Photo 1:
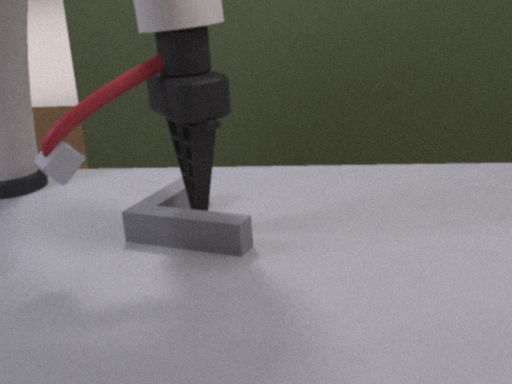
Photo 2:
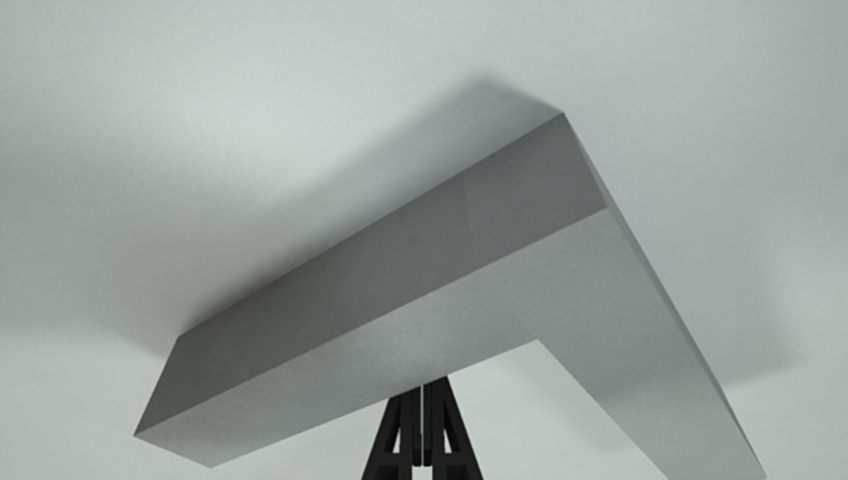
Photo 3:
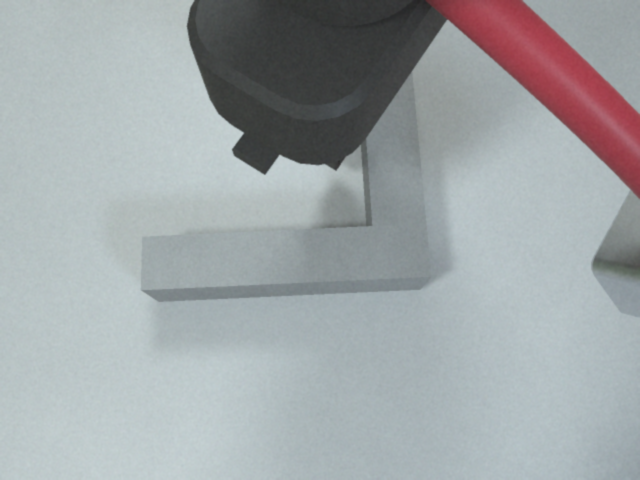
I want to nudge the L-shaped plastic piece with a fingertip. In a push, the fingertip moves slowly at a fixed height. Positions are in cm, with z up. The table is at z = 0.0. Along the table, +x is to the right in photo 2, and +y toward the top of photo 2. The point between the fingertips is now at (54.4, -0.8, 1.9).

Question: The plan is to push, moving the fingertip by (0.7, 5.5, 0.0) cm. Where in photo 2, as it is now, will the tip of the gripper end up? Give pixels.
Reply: (458, 220)

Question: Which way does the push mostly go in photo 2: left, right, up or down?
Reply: up

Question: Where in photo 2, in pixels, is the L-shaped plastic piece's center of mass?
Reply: (498, 342)

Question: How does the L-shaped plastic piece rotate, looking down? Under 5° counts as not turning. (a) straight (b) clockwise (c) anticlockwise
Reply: b

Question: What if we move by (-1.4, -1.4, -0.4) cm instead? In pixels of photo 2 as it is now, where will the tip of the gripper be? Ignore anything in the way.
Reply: (373, 398)
